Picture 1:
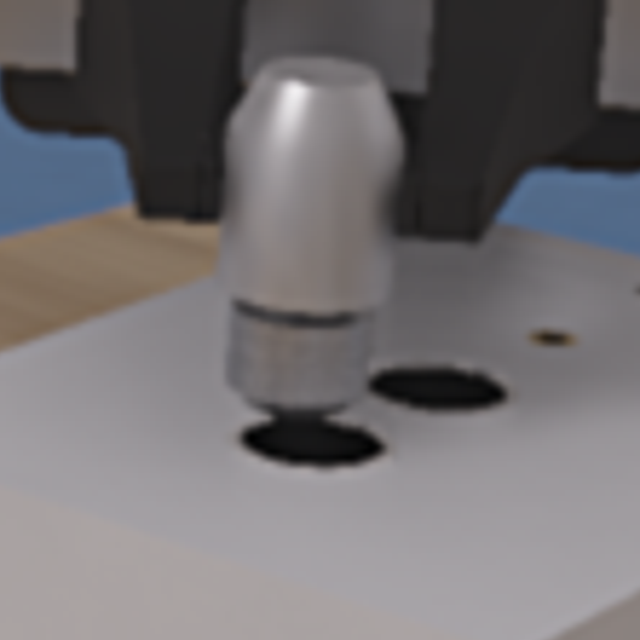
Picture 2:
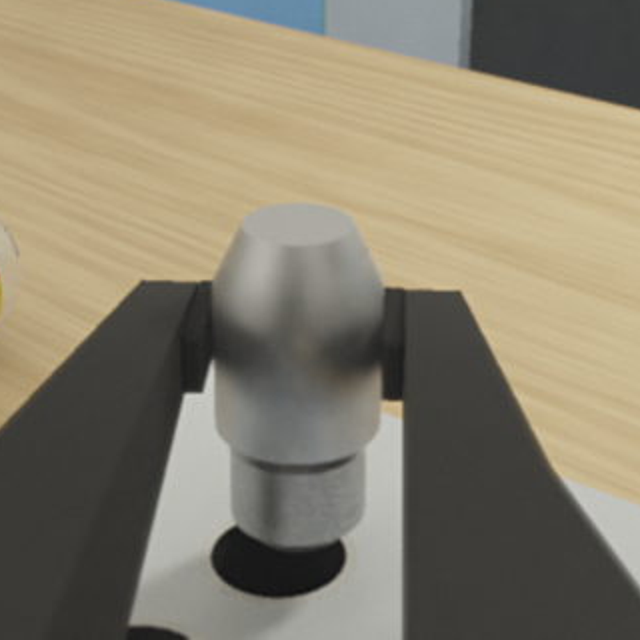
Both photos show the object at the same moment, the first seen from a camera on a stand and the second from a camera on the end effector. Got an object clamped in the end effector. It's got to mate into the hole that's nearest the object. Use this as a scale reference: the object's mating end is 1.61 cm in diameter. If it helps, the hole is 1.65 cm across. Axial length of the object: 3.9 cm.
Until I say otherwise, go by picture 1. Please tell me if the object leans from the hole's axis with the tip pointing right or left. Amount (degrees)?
left, 0.6 degrees
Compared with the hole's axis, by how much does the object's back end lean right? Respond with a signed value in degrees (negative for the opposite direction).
0.6
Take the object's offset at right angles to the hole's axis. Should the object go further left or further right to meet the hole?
right
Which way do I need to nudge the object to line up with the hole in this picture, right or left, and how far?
Right, 2.3 mm
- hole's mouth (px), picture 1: [312, 443]
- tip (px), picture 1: [294, 402]
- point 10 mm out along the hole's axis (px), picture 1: [317, 359]
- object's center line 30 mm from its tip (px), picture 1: [314, 147]
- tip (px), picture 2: [298, 523]
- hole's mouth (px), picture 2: [278, 554]
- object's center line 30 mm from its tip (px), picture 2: [297, 293]
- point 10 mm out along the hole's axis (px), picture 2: [279, 482]
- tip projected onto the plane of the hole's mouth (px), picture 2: [297, 556]
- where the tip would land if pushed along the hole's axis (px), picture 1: [291, 441]
